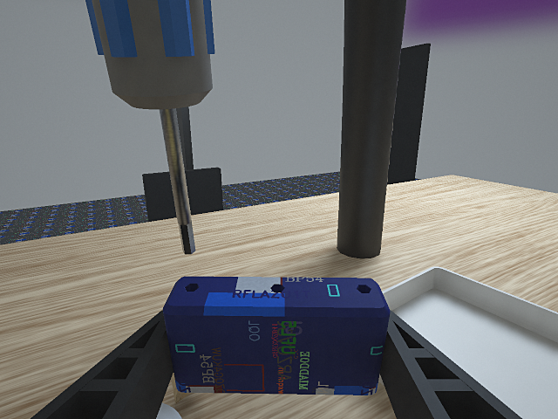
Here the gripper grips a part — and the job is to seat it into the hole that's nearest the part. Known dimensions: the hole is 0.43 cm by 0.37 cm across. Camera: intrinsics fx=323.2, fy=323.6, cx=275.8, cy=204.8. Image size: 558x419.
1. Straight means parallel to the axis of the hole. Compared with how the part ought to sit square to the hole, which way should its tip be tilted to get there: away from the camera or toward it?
Toward it

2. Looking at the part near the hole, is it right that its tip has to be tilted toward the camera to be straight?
Yes

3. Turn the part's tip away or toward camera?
toward

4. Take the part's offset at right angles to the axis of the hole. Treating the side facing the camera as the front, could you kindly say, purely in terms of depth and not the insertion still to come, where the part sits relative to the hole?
In front of it

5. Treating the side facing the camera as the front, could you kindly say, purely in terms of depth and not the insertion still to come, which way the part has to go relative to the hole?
Toward the back
